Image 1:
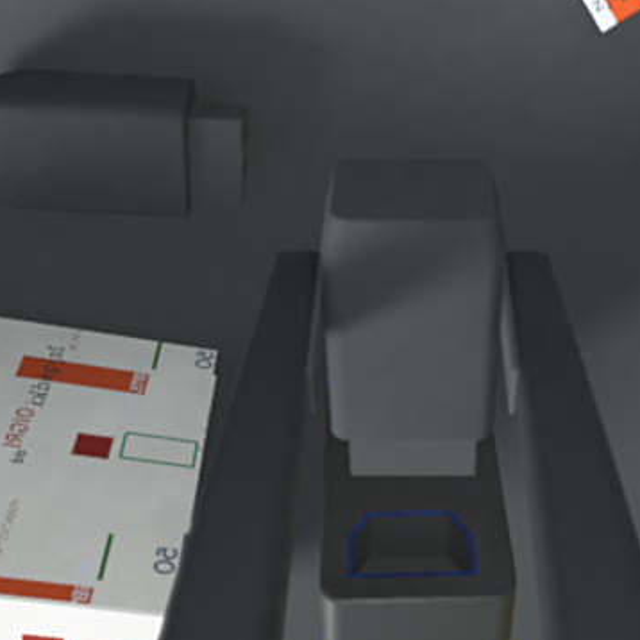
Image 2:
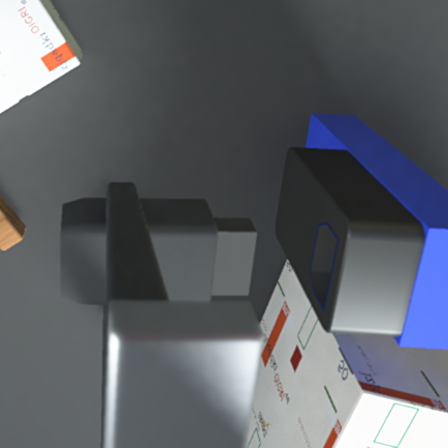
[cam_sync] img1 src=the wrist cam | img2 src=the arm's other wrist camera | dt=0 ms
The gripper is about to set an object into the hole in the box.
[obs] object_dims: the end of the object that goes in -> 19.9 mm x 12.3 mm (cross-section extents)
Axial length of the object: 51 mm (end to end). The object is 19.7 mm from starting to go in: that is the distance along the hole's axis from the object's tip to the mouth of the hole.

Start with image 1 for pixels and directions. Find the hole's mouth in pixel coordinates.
[411, 543]
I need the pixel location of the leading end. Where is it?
[412, 448]
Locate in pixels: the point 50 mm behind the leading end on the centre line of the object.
[412, 196]
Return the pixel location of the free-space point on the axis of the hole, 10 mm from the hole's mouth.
[412, 502]
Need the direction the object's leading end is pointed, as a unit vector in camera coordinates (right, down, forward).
[0.00, 0.81, 0.59]
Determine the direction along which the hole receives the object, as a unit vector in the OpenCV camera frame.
[-0.02, 0.84, 0.55]
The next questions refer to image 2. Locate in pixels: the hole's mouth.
[322, 261]
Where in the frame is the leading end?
[247, 251]
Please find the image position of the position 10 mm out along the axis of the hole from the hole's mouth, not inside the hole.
[285, 259]
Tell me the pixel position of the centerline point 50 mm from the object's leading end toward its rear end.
[66, 250]
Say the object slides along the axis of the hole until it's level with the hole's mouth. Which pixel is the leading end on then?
[318, 255]
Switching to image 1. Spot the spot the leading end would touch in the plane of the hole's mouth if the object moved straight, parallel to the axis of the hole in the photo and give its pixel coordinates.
[410, 530]
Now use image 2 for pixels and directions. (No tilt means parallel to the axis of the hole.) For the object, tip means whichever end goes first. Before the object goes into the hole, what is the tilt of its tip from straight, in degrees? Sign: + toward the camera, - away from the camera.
-2°
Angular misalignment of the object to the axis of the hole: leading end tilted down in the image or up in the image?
up
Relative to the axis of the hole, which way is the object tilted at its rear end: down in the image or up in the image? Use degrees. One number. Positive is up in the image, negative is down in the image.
-3
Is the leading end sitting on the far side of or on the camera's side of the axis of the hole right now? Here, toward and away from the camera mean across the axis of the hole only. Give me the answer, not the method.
far side
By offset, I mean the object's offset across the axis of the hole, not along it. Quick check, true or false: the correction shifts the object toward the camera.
True
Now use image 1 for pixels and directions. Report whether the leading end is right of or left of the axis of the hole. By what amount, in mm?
left, 0.3 mm
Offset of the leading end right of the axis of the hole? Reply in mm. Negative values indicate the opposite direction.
-0.3
